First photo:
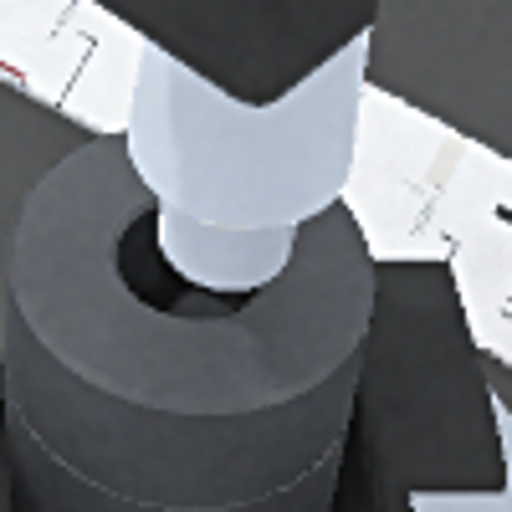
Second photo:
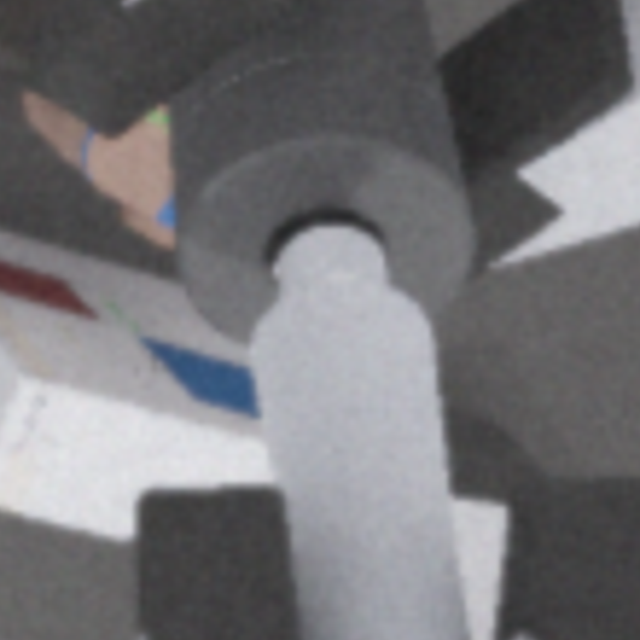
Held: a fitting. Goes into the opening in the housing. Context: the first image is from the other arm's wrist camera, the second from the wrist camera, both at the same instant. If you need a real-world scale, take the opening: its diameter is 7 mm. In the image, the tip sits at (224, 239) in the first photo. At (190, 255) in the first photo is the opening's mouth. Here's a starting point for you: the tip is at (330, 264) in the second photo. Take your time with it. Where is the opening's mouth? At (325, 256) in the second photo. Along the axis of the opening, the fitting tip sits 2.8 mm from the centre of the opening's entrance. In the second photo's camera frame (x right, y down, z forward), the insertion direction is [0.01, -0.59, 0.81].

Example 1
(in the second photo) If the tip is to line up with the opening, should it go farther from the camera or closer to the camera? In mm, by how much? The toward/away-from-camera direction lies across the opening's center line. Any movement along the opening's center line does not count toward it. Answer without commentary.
farther, 2 mm
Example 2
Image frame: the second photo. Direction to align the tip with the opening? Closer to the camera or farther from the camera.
farther
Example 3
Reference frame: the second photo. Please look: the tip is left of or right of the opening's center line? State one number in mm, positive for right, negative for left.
0
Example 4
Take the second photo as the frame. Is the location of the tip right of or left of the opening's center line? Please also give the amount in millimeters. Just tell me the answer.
0 mm
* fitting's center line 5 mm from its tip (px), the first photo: (234, 170)
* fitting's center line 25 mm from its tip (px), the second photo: (374, 593)
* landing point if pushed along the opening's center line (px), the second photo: (326, 233)
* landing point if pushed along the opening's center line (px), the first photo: (218, 276)
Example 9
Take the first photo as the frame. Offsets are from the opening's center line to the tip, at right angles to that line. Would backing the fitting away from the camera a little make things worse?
No
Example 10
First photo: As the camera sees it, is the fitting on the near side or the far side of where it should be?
the near side
